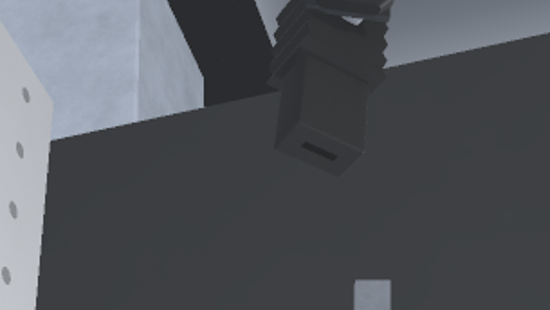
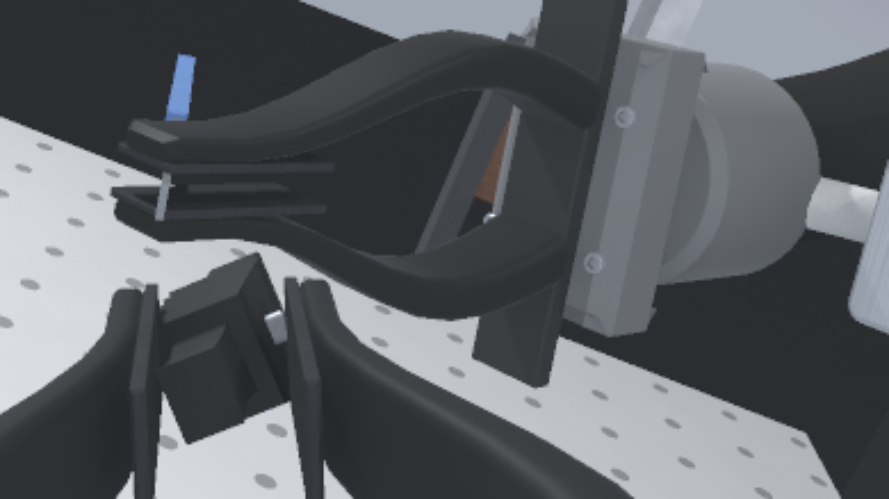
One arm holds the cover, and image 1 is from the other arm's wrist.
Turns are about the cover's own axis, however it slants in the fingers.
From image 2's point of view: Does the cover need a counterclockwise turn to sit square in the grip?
No
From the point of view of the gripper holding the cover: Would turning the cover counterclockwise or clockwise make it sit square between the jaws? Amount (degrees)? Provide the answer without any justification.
Clockwise, 21.1°
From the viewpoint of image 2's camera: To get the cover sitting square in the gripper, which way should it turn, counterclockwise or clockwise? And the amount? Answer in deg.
Clockwise, 21.1°
